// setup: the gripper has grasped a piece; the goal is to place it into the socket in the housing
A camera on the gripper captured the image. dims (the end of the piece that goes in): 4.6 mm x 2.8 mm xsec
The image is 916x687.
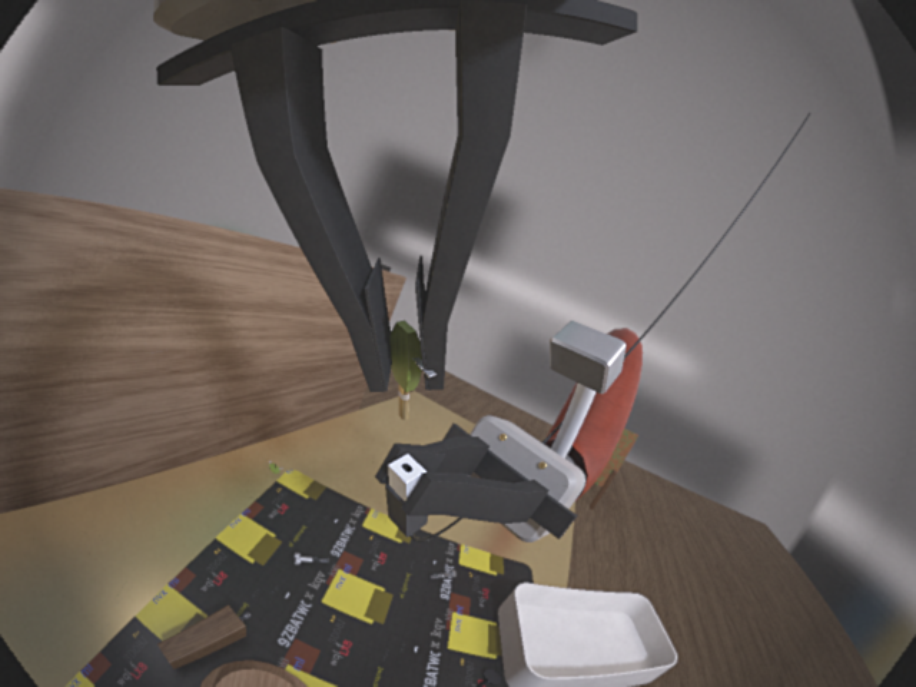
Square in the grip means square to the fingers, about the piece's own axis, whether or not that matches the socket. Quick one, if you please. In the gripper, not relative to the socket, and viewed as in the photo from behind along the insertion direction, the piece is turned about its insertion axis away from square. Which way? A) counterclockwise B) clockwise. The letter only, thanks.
A
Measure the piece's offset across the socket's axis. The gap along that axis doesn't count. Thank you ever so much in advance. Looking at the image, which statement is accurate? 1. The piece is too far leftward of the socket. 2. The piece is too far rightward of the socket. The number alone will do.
1
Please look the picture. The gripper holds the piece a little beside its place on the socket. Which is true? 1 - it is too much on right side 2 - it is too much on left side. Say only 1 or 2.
2
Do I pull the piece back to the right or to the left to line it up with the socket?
right
